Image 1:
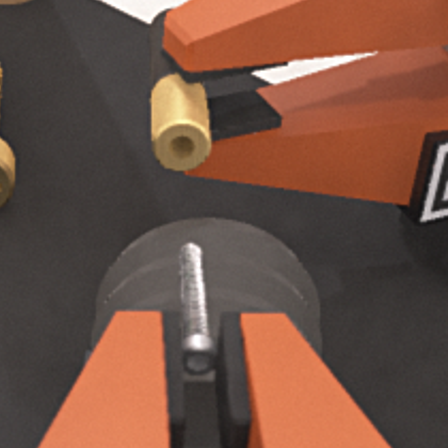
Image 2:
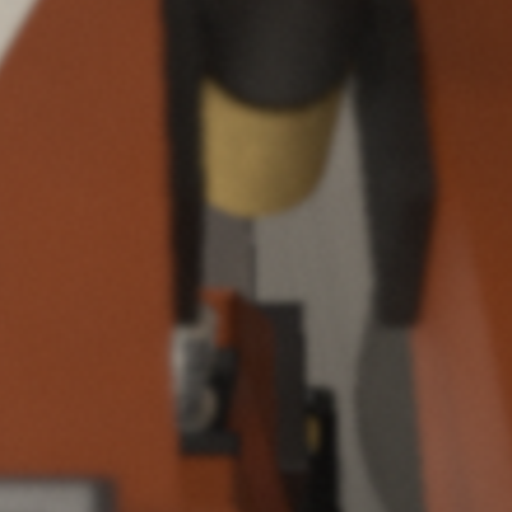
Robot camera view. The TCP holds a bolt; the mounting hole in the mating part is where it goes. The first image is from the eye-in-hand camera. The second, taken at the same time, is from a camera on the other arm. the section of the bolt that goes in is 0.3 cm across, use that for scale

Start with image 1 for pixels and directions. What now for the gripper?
Move the bolt 2.0 mm away from the camera. Then slide it straight in.
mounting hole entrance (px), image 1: [181, 147]
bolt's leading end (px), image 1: [190, 253]
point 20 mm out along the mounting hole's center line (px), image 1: [187, 225]
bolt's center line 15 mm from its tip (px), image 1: [195, 328]
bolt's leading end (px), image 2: [197, 318]
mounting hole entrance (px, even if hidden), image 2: [255, 151]
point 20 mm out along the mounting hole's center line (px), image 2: [233, 273]
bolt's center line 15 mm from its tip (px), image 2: [186, 387]
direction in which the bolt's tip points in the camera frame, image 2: [0.04, -0.42, -0.91]
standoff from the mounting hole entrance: 29.0 mm
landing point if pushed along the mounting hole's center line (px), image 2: [221, 148]
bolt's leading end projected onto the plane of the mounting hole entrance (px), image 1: [181, 135]
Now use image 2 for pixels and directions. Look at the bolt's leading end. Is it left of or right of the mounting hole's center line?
left
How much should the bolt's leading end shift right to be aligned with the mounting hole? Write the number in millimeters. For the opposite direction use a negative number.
2.0
